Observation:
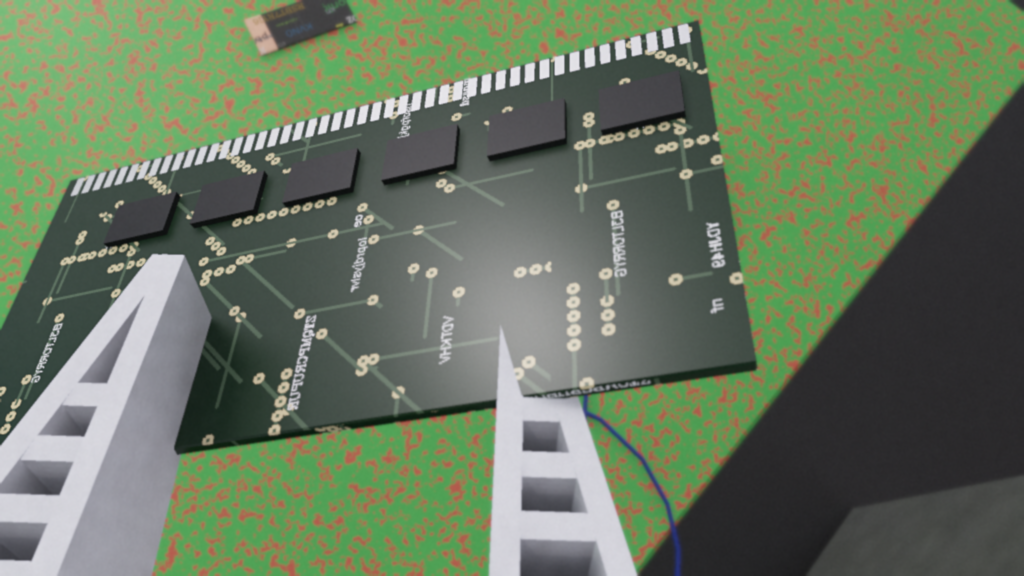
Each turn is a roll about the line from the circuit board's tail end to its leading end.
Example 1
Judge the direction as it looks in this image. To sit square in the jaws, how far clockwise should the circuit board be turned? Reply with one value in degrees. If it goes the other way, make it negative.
19.6
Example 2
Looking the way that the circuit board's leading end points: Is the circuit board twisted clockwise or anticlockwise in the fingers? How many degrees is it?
19.6 degrees anticlockwise
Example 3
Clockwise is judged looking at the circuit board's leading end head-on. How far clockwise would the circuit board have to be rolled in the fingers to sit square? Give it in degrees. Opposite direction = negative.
-19.6
